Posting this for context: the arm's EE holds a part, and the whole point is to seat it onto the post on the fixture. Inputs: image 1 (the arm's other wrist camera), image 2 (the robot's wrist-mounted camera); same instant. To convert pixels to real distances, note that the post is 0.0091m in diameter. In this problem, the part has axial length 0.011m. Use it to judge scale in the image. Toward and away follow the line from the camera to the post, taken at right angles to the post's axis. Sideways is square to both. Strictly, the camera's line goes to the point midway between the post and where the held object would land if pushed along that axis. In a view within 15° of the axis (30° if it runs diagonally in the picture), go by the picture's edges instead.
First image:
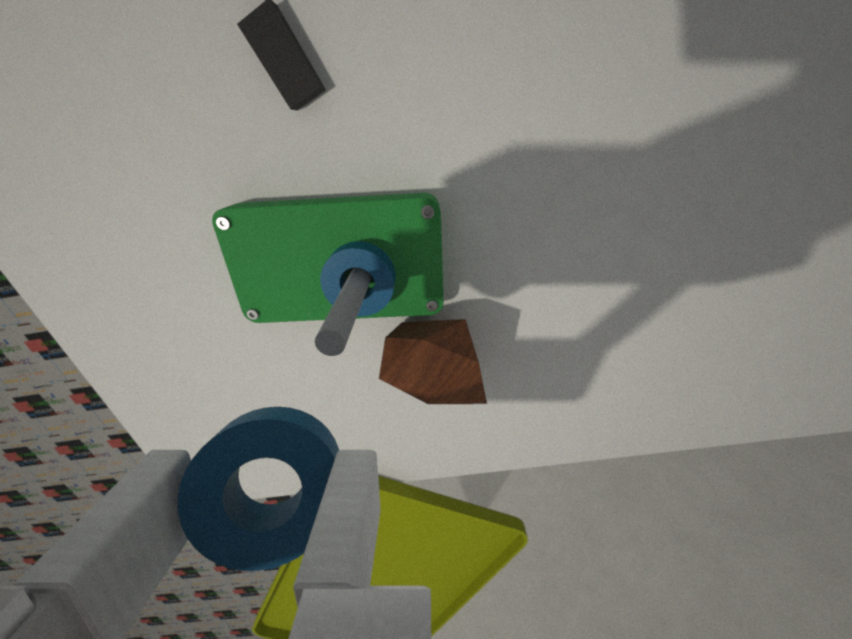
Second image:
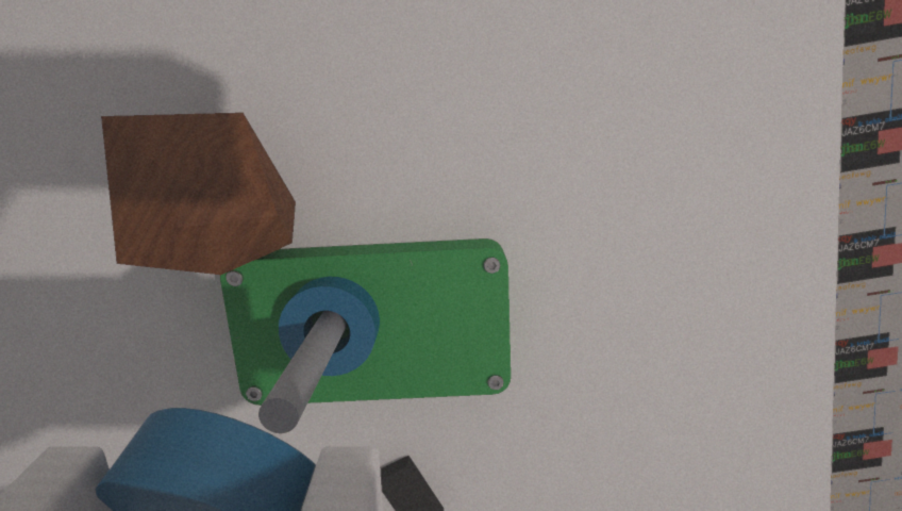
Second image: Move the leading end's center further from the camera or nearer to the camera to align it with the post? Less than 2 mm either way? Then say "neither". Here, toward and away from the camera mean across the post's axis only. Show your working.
The second image: leading end at [241, 462], post at [278, 416]
The first image: leading end at [273, 471], post at [330, 343]
Let g be the gap along the axis, d the offset away from the second image's camera, and s the offset to the right in the second image
s ≈ -1.6 mm
In the second image it looks 8.3 mm out along the axis: 0.6 g + 0.8 d + 0.01 s = 8.3
In the first image it looks 32.0 mm out along the axis: 0.58 g - 0.82 d - 0.06 s = 32.0
Solving: g = 33.8 mm, d = -15.0 mm
=> further

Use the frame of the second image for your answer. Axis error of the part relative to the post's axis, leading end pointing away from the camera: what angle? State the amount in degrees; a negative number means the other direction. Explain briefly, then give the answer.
If it were straight, the part would be seen about 42° from end-on
It's seen about 72° from end-on
Its back end leans 72 - 42 = 30° further from the camera, so its leading end points nearer to the camera
=> -30
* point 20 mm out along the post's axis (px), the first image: [310, 386]
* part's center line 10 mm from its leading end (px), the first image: [263, 493]
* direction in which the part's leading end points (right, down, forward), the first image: [-0.22, -0.01, 0.97]
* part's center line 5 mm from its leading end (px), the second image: [223, 494]
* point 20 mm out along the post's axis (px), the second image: [244, 475]
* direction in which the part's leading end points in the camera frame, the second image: [0.22, -0.66, 0.71]
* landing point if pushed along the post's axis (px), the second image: [302, 361]
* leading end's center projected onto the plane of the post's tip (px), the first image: [315, 380]

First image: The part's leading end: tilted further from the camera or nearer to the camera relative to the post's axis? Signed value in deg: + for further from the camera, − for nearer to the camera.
30

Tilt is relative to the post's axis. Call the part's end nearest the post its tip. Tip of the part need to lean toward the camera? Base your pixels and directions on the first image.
Yes
